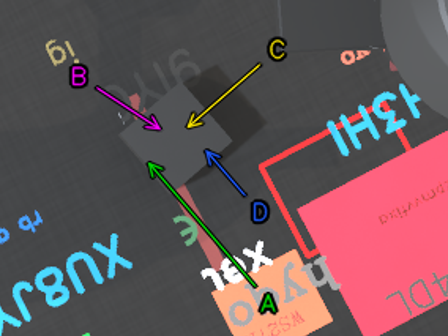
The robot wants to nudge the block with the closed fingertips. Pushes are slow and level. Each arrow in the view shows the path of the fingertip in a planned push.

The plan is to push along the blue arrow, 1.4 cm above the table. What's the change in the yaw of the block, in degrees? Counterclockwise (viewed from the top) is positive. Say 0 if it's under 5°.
11
